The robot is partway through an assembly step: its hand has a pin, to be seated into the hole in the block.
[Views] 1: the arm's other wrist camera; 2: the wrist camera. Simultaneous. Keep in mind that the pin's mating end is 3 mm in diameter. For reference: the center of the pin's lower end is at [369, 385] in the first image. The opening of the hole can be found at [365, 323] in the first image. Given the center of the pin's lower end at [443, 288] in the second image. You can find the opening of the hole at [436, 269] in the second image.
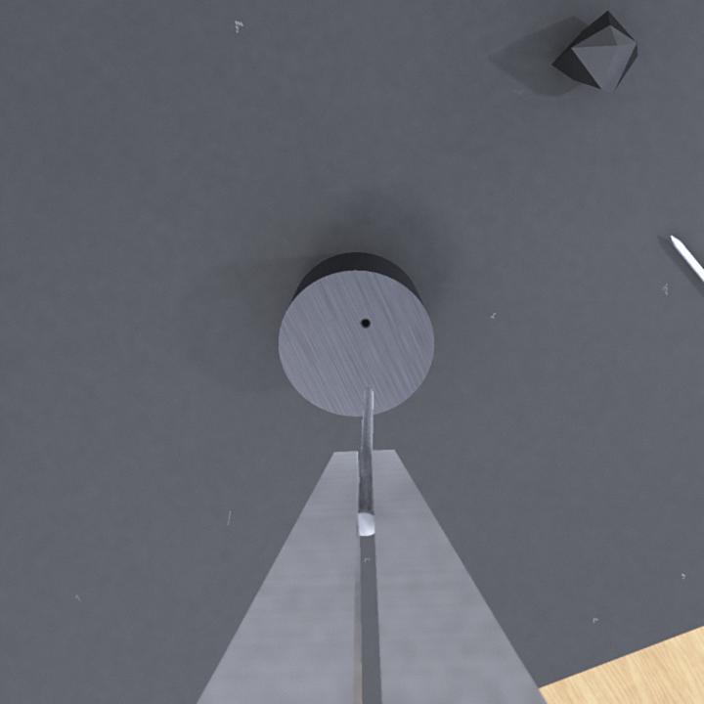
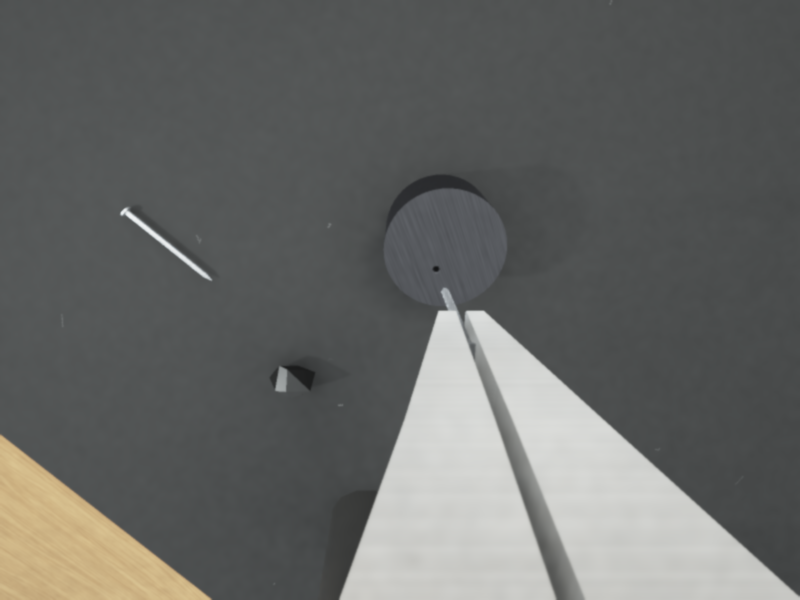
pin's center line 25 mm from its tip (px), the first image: [367, 432]
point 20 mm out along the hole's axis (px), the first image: [366, 341]
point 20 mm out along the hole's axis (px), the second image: [439, 285]
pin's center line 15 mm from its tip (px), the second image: [449, 300]
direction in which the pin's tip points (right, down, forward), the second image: [-0.04, -0.37, 0.93]
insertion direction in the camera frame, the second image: [0.00, -0.45, 0.89]
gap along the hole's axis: 40.2 mm
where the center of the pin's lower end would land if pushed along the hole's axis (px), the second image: [436, 255]
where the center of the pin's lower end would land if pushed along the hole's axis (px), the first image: [366, 341]
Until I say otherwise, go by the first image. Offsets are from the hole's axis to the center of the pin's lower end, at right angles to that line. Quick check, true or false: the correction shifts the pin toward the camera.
True
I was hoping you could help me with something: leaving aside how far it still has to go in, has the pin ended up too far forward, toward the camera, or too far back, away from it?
back
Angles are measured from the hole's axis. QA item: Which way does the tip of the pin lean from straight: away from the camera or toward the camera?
The tip leans 5° toward the camera.
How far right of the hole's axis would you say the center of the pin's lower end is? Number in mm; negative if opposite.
+0.2
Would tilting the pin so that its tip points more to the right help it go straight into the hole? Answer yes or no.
no
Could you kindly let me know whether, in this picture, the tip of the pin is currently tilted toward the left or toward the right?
The tip is tilted toward the right.
